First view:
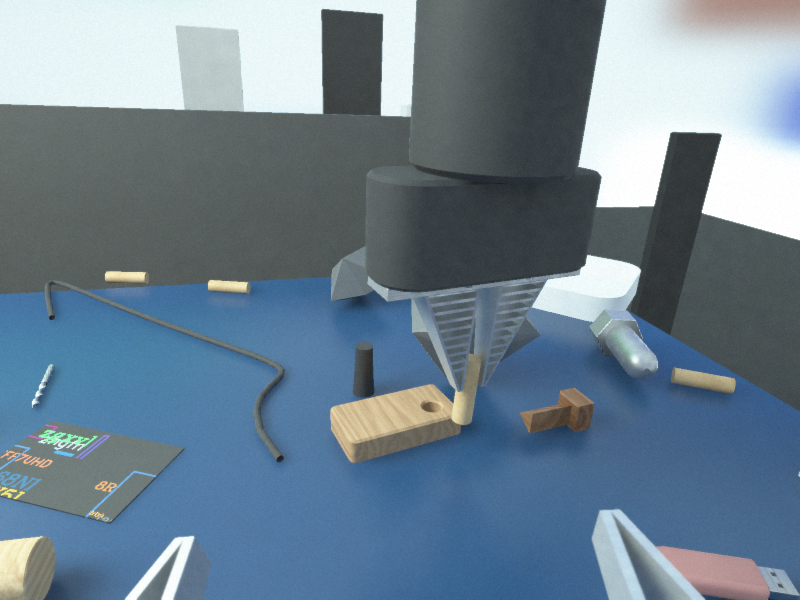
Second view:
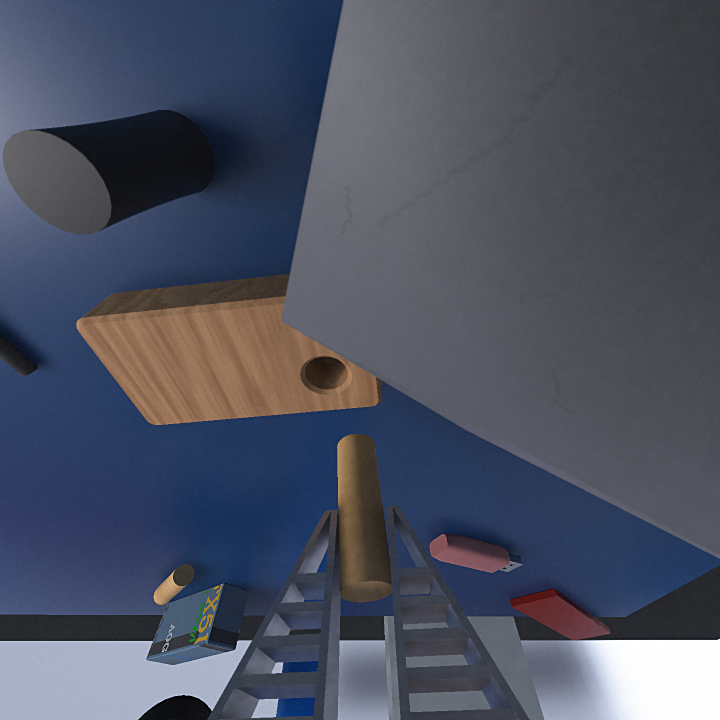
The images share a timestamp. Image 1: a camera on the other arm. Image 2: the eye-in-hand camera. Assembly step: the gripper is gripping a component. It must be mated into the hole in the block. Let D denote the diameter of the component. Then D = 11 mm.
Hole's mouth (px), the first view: (431, 405)
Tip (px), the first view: (461, 419)
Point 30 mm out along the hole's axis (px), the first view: (435, 360)
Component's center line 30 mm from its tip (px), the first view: (469, 370)
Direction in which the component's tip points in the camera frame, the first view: [-0.09, 0.94, 0.33]
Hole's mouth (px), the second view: (326, 376)
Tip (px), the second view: (356, 446)
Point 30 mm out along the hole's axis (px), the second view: (313, 479)
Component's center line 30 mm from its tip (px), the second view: (364, 555)
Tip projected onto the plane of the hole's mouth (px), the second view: (356, 433)
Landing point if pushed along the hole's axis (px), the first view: (460, 426)
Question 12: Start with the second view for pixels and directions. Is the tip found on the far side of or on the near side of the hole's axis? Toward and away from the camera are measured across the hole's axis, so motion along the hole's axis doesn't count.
Far side
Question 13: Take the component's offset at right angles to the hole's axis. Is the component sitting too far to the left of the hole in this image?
No
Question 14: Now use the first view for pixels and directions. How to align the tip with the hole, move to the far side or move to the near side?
Far side
